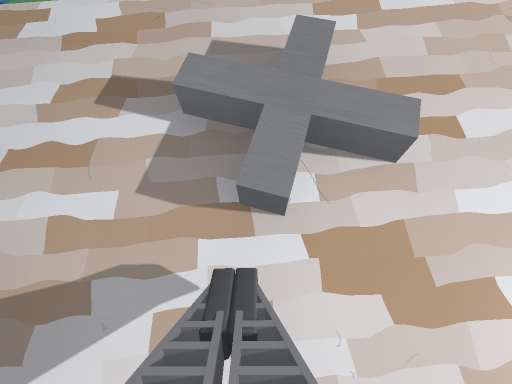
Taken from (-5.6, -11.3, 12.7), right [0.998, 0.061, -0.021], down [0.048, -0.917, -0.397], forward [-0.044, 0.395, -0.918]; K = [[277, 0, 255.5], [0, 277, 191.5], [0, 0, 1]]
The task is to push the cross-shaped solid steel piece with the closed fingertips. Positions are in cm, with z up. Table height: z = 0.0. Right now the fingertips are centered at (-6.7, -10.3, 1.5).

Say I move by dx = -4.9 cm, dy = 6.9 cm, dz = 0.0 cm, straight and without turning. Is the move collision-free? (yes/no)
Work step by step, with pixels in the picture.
Path of the gripper's tip: (236, 280) to (149, 127)
Height above the table: 1.5 cm to 1.5 cm
Nothing is in the way.
Answer: yes

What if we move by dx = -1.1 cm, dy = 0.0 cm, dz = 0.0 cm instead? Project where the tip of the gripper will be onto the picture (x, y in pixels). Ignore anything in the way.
(207, 278)
